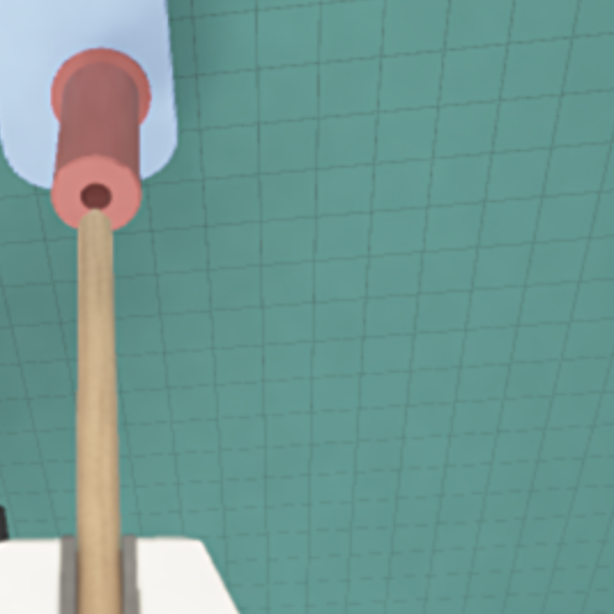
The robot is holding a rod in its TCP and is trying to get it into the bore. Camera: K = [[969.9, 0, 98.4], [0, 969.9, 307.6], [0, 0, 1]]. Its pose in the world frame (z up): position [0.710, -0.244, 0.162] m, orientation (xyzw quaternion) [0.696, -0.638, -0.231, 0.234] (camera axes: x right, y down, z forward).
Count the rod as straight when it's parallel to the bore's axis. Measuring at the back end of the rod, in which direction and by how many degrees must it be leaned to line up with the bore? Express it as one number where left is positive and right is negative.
+2°

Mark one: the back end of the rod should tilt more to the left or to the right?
left

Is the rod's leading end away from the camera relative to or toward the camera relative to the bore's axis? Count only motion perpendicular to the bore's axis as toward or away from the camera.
Toward

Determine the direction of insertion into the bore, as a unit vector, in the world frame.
[0.00, 0.00, -1.00]

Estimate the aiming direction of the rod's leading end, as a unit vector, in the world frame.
[0.14, 0.04, -0.99]

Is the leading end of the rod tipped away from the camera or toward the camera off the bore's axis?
Toward

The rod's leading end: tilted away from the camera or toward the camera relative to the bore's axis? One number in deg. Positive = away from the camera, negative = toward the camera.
-8
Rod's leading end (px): (95, 212)
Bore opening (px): (96, 196)
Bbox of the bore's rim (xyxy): [79, 182, 112, 210]
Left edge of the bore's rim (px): (79, 196)
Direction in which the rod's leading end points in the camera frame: [-0.01, -0.72, 0.69]
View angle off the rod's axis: 41°
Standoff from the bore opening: 0.0100 m
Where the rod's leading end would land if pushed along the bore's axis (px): (96, 172)
